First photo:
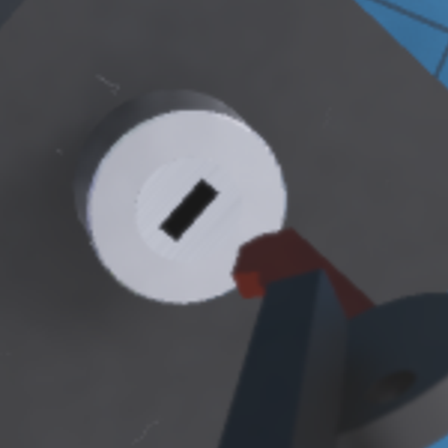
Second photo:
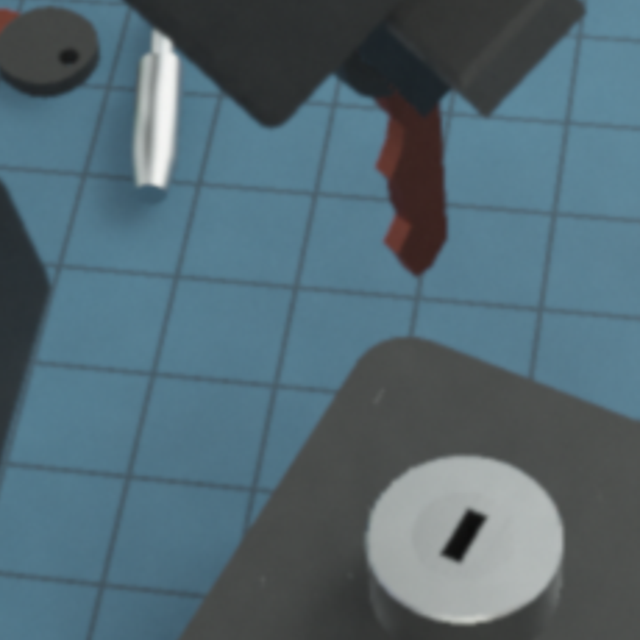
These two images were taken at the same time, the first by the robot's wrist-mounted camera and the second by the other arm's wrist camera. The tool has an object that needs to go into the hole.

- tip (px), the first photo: (255,251)
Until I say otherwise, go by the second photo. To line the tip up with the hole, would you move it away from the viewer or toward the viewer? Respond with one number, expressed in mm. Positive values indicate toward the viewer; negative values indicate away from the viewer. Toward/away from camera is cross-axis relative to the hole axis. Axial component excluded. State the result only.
9.0
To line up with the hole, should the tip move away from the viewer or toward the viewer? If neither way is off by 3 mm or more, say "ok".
toward
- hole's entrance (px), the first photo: (189,209)
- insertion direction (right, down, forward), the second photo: [0.08, 0.52, 0.85]
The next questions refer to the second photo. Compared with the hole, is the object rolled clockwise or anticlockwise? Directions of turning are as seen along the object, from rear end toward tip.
clockwise
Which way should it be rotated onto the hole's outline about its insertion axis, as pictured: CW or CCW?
CCW
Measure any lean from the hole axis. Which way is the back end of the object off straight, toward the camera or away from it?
Away from the camera, by 4°.
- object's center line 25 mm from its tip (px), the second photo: (405,113)
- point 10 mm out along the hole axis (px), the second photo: (464,494)
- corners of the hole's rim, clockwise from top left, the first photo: (201,177), (220,192), (176,242), (157,227)
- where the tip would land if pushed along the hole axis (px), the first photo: (165,135)
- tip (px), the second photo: (416,266)
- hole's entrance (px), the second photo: (464,535)
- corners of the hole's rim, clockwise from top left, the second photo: (467,507), (489,516), (460,564), (438,555)
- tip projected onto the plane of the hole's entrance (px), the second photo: (422,481)
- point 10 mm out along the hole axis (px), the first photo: (205,233)
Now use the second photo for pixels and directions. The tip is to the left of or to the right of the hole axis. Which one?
left
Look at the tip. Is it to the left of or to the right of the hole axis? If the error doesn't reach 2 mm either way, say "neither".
left
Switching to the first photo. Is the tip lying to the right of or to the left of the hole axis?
left
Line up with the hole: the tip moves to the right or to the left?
right
